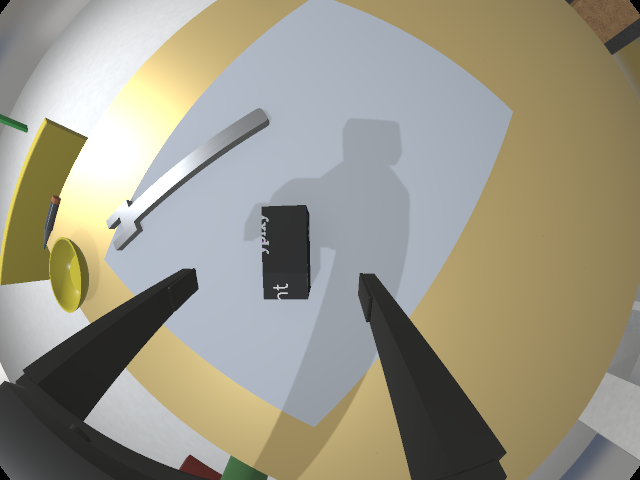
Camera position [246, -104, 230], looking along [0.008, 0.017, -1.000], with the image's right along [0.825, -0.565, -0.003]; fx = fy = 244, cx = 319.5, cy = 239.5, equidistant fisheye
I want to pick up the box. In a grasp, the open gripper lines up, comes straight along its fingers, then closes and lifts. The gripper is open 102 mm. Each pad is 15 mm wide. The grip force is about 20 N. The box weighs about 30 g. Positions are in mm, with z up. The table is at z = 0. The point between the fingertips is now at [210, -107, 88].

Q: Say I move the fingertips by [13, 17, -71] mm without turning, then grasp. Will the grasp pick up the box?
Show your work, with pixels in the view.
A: Open fingertips: [235, 245] and [348, 247]
Their height above the table: 17 mm
Way in: clear.
The fingers overlap it by 37 mm from their tips.
Width at the pads: 34 mm
Once gripped, the pads press on it head-on.
Weight: about 30 g
Center of mass: [288, 251]
The pads can hold that.
Answer: Yes

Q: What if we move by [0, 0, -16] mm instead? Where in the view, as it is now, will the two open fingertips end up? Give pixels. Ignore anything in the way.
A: [208, 275] and [354, 280]

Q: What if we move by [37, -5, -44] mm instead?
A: [261, 251] and [391, 252]

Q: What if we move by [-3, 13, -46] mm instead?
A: [212, 260] and [336, 263]

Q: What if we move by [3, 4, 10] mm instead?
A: [189, 272] and [360, 277]
